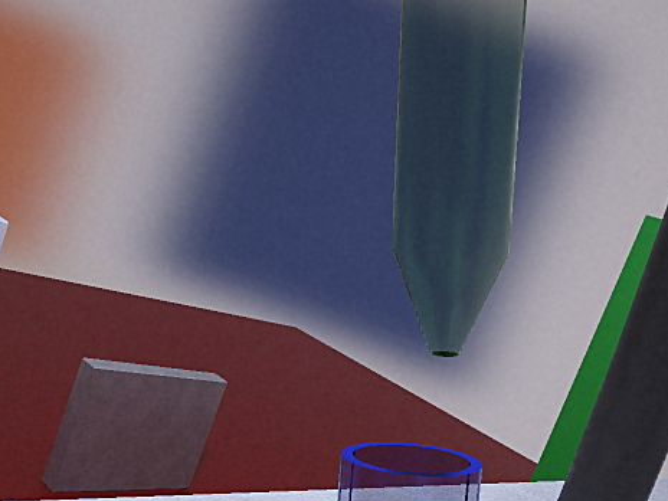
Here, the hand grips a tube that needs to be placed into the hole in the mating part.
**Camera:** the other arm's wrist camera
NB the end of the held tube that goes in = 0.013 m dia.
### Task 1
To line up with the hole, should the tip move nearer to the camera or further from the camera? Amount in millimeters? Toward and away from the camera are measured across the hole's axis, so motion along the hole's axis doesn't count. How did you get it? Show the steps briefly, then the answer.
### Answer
Tip at x=444, y=353, hole at x=411, y=457
Gap along the axis ≈ 12.4 mm
Pushed straight in, it lands at x=434, y=461
Its miss has a component of 0.9 px nearer to the camera
Scale that way ≈ 1.94 px/mm
Offset = 0.9 / 1.94 = 0.5 mm
Answer: 0.5 mm further

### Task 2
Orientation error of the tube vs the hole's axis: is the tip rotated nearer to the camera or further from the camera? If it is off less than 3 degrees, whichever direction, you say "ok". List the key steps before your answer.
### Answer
If it were straight, the tube would be seen about 85° from end-on
It's seen about 79° from end-on
Its rear end leans 85 - 79 = 6° nearer to the camera, so its tip points further from the camera
Answer: further

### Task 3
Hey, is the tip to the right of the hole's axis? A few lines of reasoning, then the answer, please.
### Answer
Tip at x=444, y=353, hole at x=411, y=457
Gap along the axis ≈ 12.4 mm
Pushed straight in, it lands at x=434, y=461
Its miss has a component of 23.4 px to the right
Scale that way ≈ 8.68 px/mm
Offset = 23.4 / 8.68 = 2.7 mm
Answer: yes

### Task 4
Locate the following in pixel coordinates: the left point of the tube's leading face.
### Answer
x=430, y=353

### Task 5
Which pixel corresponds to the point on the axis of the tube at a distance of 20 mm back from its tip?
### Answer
x=454, y=173

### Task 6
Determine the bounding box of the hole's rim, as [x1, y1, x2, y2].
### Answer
[352, 444, 470, 473]

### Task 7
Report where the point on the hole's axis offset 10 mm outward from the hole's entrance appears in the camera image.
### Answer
x=419, y=372

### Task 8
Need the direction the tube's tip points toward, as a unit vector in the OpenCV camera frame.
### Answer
[-0.04, 0.98, 0.19]

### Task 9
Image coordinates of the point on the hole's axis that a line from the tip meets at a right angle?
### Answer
x=421, y=351

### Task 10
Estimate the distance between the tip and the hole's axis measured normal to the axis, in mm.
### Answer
2.7
